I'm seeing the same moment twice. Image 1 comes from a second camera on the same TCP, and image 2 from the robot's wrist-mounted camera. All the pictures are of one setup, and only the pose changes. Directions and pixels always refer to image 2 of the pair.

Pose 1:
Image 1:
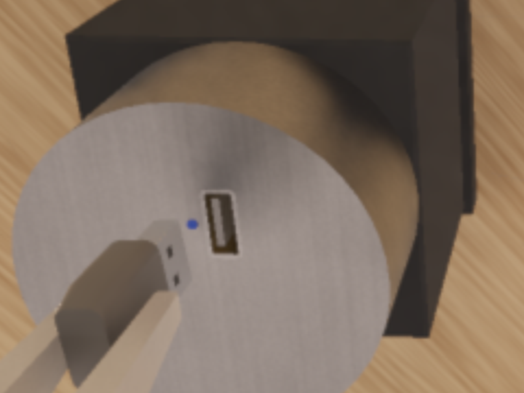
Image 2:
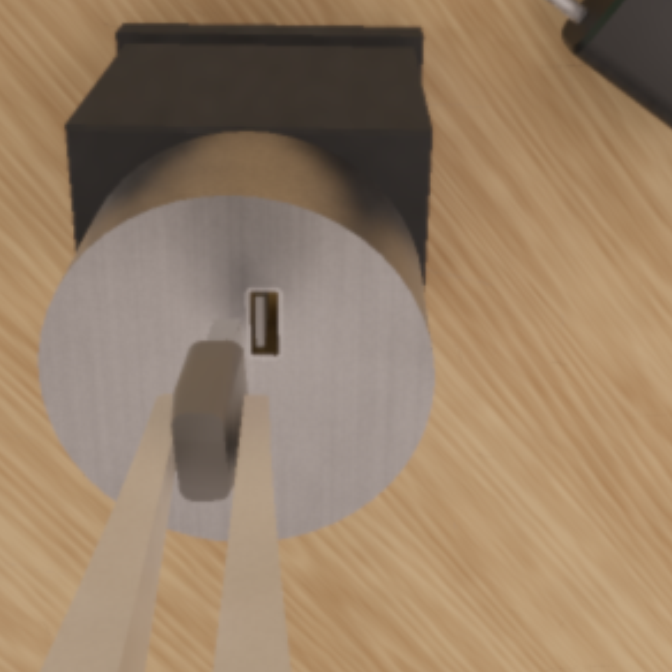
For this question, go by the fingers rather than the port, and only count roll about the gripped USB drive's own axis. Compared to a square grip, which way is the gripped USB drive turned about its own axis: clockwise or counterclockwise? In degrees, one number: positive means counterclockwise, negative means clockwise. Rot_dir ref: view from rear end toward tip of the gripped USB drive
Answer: 4
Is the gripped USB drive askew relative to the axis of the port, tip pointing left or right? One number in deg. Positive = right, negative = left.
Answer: 2
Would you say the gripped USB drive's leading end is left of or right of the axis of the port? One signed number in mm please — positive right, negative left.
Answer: -4.9
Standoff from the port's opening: 10.3 mm

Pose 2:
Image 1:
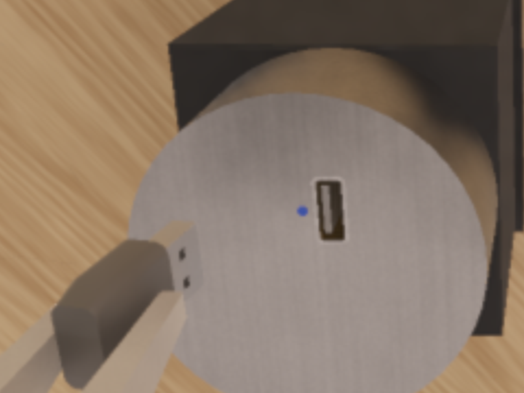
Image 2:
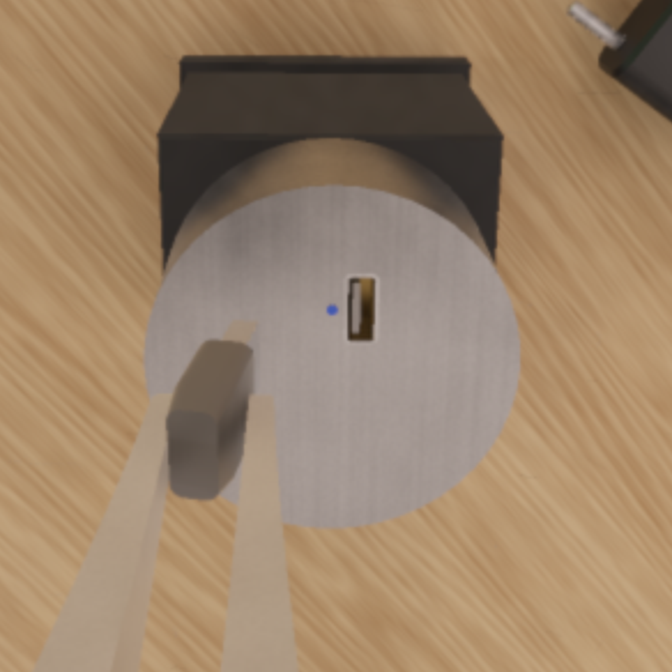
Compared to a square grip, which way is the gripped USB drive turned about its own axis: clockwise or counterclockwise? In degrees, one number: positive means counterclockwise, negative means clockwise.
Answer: 0
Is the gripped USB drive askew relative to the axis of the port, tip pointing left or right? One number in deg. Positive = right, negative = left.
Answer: 11
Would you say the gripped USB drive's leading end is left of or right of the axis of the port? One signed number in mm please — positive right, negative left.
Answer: -19.7
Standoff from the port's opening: 21.8 mm

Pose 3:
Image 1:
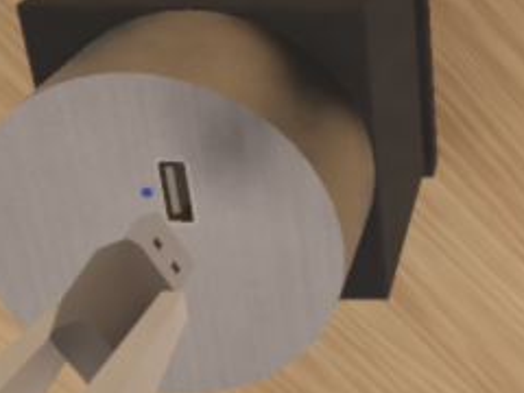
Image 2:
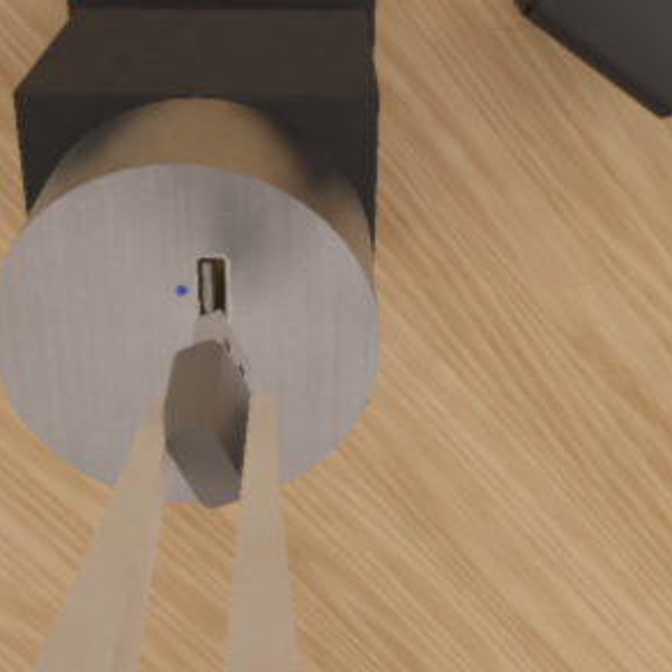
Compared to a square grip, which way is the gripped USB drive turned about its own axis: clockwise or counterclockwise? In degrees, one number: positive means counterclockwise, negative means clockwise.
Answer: 24
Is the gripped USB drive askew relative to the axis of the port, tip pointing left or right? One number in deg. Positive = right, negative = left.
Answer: 0
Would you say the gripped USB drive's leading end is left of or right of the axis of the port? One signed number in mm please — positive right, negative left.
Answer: 3.4
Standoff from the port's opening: 15.2 mm

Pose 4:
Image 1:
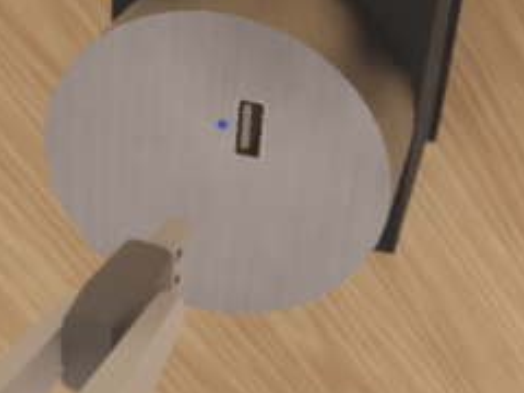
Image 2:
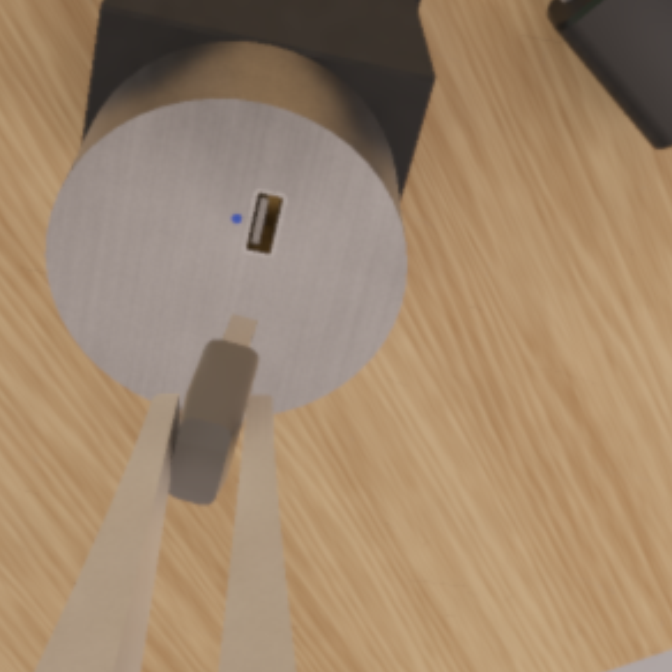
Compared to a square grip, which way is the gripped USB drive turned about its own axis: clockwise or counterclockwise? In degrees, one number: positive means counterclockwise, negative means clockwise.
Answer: -14
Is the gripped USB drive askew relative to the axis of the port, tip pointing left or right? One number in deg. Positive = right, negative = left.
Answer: 6
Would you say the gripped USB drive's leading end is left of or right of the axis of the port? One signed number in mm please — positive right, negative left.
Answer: -2.3
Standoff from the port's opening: 36.0 mm
